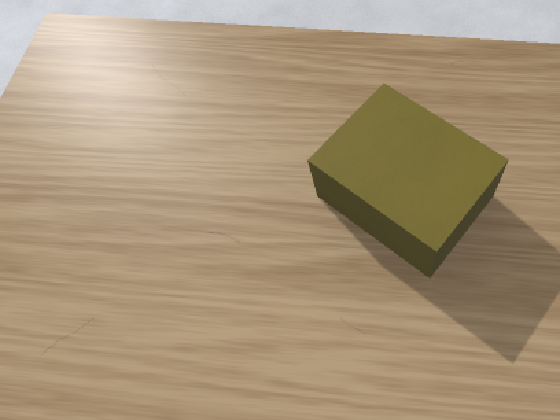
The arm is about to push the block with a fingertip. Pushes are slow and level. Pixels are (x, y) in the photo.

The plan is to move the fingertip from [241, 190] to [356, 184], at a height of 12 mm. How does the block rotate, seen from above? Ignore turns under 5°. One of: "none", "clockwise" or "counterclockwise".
none

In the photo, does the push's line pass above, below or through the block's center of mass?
Through it

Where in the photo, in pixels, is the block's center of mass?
[406, 179]

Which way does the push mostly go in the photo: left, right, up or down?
right
